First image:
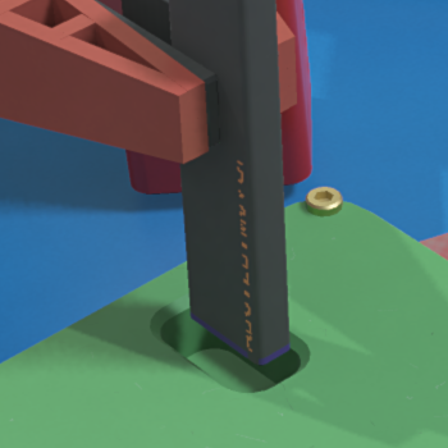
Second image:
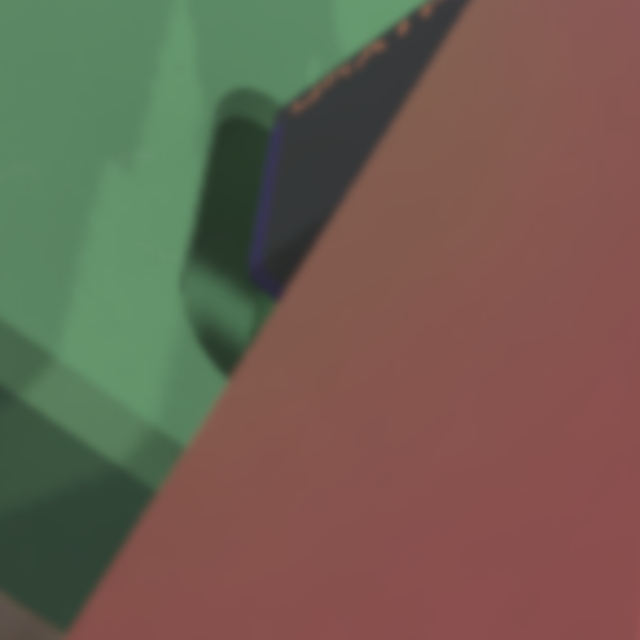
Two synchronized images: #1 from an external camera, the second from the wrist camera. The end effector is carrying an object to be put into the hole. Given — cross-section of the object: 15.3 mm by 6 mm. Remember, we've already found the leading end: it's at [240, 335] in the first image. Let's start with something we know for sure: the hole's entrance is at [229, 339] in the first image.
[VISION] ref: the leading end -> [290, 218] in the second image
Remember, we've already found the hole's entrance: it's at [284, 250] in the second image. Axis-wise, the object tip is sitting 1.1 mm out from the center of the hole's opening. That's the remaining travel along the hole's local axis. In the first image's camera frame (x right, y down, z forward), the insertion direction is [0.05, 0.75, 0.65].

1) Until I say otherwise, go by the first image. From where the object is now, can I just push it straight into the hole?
Yes. It's lined up and straight, so guide it straight in.
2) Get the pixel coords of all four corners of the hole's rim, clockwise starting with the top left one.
[147, 323], [212, 287], [312, 356], [247, 394]
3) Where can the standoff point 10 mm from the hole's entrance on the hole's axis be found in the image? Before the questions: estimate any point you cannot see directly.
[226, 281]
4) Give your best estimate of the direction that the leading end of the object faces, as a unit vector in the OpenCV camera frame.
[0.05, 0.75, 0.66]
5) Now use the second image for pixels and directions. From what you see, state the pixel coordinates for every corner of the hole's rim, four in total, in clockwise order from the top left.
[238, 83], [363, 184], [336, 438], [187, 330]
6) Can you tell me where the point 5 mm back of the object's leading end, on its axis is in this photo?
[347, 176]
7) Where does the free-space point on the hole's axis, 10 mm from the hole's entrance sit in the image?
[400, 167]
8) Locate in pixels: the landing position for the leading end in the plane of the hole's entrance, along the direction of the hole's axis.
[277, 227]
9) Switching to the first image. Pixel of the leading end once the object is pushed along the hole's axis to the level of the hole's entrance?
[240, 341]
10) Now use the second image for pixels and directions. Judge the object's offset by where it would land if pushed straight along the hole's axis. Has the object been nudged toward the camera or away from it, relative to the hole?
Away from it
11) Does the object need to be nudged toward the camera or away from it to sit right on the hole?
Toward it
